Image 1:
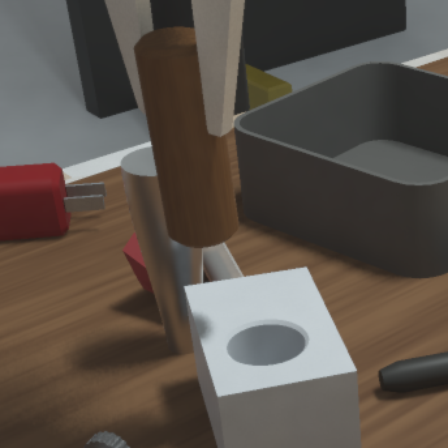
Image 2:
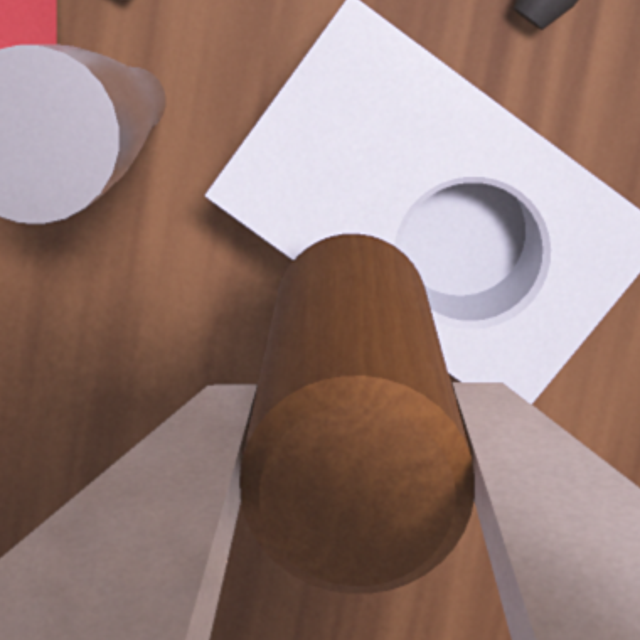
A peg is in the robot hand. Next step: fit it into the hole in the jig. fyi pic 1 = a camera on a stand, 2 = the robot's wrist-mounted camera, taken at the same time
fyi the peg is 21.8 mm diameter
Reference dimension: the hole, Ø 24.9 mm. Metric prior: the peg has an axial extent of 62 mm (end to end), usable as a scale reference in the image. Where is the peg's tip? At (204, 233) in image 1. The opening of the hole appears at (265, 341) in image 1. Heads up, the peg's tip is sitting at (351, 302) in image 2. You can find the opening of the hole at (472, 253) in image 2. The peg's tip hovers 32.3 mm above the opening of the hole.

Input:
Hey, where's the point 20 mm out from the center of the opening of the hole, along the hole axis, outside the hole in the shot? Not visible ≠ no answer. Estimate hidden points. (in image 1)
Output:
(260, 287)
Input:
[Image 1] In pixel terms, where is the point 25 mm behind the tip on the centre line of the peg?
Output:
(192, 159)
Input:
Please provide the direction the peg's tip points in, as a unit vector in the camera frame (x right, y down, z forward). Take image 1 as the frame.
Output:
[0.01, 0.80, 0.60]
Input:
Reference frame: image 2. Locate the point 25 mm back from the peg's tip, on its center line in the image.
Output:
(353, 360)
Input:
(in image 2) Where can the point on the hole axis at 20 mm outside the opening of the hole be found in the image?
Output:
(486, 280)
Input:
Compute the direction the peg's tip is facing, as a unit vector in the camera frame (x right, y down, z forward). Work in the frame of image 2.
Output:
[0.05, -0.21, 0.98]
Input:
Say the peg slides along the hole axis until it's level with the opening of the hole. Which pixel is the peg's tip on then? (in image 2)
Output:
(351, 256)
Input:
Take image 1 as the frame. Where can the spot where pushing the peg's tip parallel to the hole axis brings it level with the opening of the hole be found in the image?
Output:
(216, 322)
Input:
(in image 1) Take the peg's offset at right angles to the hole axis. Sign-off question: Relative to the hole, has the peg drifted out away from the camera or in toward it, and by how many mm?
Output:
Out away from the camera, 15 mm
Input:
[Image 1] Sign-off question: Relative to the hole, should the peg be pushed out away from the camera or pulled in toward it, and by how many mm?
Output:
In toward the camera, 15 mm
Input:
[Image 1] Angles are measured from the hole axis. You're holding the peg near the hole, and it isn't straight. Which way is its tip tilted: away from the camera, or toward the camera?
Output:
away
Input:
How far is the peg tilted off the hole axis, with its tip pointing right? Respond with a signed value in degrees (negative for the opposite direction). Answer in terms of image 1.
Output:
1.3
